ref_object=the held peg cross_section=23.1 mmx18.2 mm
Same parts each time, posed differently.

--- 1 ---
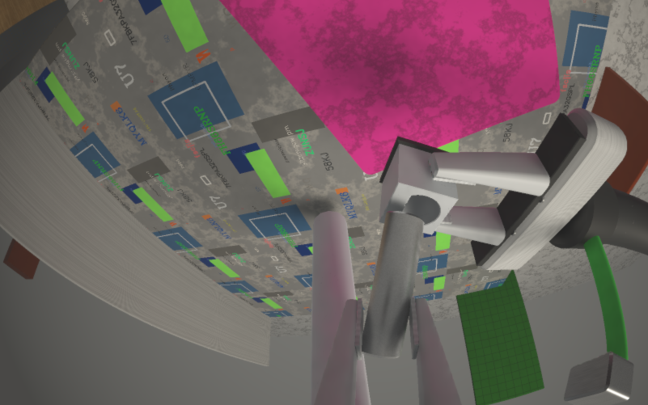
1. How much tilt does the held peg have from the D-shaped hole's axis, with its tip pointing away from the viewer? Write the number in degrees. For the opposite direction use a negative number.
-23

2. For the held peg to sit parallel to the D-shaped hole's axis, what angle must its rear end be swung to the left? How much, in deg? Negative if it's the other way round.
-9

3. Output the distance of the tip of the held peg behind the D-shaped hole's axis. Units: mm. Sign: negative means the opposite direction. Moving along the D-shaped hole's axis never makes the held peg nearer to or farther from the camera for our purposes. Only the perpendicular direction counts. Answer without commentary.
-1.2

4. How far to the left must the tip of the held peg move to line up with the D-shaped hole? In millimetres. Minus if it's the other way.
-7.8
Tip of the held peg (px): (401, 217)

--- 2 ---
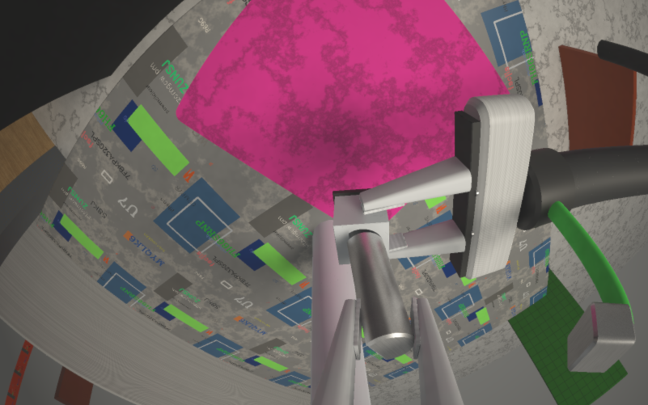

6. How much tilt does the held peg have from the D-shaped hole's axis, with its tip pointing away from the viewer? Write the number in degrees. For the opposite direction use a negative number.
+1

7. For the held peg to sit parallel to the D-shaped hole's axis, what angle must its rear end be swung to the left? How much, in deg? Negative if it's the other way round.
+7

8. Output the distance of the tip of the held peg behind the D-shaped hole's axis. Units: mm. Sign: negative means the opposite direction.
-2.0

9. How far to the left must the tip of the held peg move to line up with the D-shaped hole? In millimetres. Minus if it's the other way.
+0.9
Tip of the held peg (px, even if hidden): (364, 246)

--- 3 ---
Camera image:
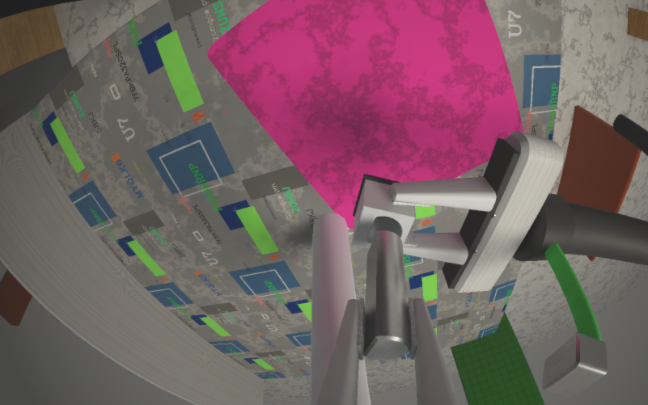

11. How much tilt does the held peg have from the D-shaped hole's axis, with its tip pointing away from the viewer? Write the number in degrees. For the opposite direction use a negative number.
0

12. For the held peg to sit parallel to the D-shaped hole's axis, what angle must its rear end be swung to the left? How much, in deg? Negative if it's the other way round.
0

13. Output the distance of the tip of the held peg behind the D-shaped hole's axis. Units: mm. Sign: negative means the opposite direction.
-0.4

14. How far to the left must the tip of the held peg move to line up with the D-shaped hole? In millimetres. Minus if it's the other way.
+0.1
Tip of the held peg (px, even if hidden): (382, 244)

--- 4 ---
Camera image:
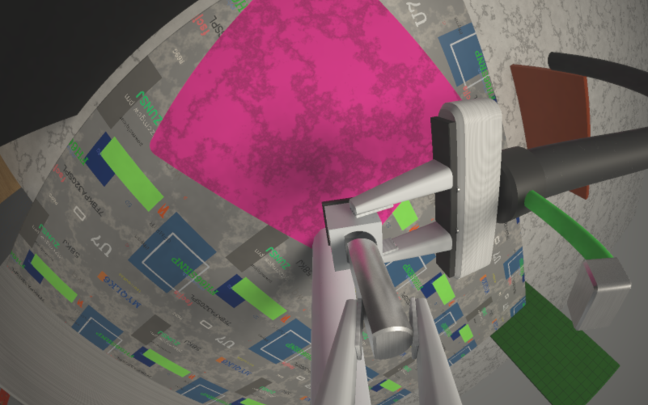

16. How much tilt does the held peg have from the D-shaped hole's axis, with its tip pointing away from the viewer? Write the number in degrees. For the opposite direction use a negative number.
0

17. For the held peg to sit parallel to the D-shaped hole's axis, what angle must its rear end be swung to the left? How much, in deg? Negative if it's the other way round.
0

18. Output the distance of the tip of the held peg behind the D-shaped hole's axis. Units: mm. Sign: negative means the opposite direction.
-0.4
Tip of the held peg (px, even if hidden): (359, 253)

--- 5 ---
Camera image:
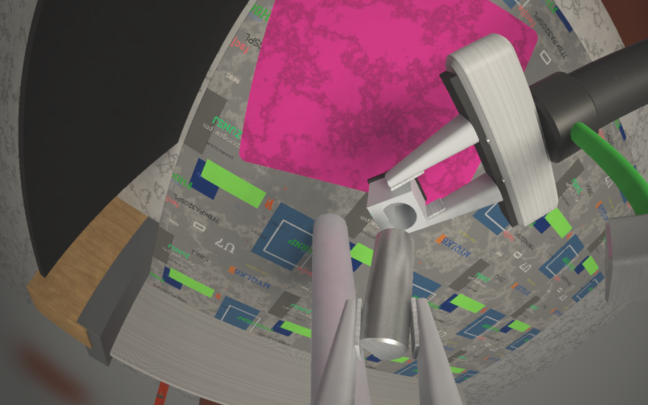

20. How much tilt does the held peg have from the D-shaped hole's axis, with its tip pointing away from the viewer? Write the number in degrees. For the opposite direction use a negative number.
-2

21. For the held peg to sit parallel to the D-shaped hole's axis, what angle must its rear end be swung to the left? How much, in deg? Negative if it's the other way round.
-4

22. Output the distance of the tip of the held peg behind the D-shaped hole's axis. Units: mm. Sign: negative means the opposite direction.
-5.7

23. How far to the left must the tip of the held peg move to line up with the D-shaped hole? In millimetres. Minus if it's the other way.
-2.7
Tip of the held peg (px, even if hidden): (394, 241)

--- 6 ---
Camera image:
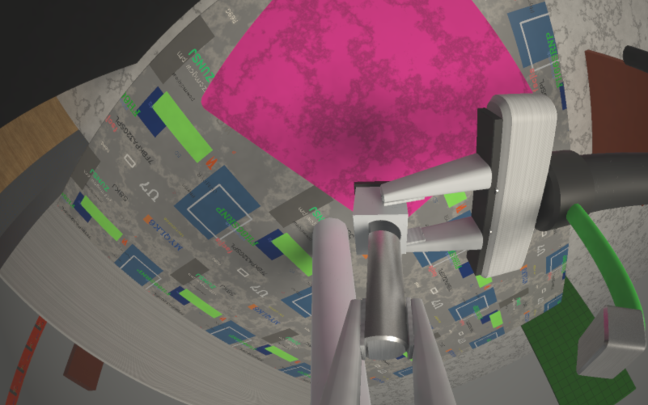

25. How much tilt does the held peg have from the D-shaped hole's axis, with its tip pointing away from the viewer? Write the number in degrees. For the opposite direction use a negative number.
0

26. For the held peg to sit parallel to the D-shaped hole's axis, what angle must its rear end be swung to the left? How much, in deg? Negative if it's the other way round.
0

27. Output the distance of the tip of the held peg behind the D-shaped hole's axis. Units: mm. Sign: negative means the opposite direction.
0.0

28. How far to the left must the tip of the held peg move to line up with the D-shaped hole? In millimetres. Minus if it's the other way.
0.0
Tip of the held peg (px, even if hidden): (380, 244)

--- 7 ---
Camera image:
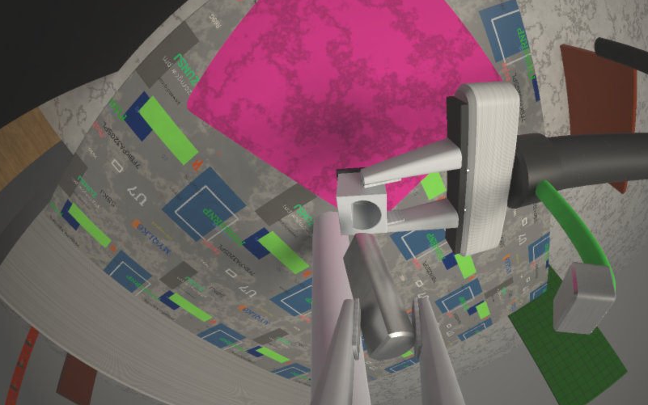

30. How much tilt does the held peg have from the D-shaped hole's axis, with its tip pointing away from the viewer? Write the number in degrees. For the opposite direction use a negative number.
+1

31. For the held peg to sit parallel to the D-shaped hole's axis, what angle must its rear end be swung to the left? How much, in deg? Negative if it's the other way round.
+11

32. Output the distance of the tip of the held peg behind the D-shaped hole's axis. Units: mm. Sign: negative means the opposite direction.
+1.5

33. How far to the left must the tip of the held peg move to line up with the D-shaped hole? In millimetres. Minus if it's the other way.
-3.2
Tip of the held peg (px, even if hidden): (358, 246)

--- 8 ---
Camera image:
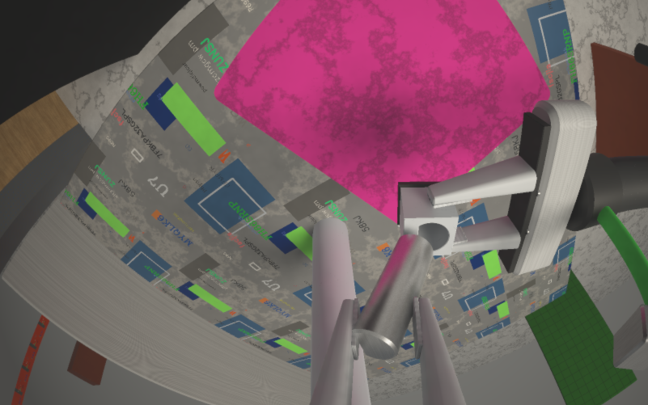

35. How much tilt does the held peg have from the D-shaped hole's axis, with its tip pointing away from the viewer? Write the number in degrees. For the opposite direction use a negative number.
+9

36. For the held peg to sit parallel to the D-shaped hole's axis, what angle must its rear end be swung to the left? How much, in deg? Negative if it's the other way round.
-19

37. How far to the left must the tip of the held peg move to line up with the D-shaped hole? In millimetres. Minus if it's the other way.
-9.7
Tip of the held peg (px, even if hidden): (414, 248)
